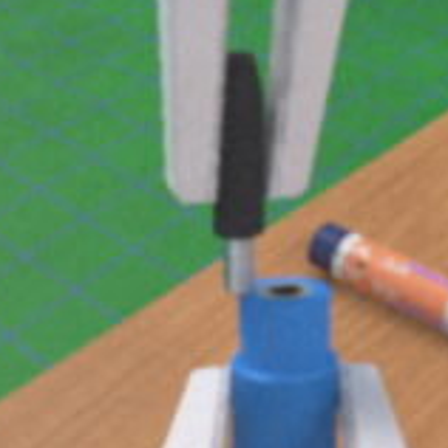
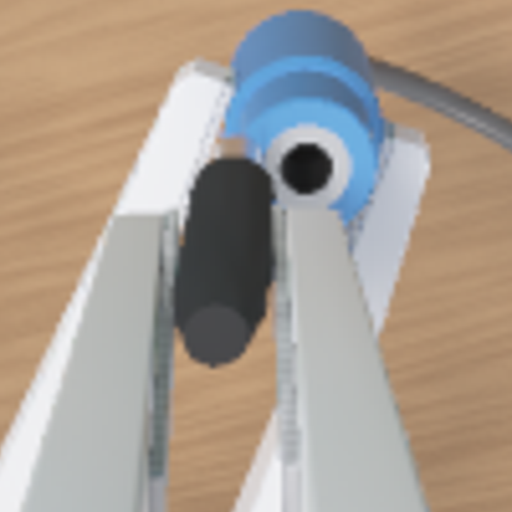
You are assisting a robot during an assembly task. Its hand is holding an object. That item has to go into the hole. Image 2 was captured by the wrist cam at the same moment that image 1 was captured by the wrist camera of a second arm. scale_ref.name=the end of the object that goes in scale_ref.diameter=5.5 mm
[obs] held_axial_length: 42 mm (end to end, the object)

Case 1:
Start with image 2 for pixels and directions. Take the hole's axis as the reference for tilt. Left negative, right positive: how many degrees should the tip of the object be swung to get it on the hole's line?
-2°
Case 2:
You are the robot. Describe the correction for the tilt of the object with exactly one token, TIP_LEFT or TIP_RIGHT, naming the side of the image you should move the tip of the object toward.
TIP_LEFT
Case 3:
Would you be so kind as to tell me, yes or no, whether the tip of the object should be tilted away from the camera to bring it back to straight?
Yes
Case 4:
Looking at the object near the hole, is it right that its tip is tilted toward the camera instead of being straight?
Yes
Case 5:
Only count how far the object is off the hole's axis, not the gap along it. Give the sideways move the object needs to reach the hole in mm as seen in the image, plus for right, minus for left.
+7.6 mm
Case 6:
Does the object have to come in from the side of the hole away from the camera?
No
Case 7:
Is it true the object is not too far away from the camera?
Yes
